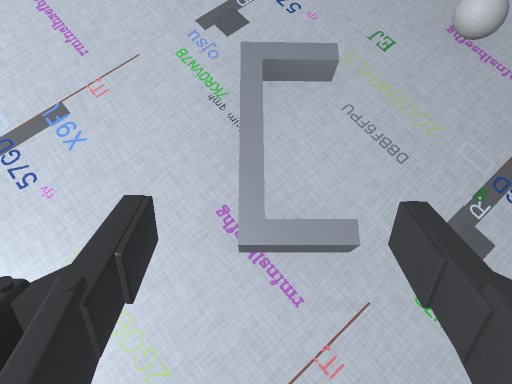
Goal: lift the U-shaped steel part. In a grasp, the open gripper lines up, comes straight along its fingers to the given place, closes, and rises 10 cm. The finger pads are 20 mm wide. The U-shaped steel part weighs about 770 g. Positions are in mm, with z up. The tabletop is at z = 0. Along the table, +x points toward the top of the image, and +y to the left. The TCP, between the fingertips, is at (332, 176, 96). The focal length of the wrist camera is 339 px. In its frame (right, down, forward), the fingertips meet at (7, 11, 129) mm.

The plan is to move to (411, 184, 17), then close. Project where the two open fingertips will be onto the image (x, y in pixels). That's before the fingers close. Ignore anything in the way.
(185, 137) and (318, 141)

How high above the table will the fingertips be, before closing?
17 mm

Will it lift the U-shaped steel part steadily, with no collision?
Yes.
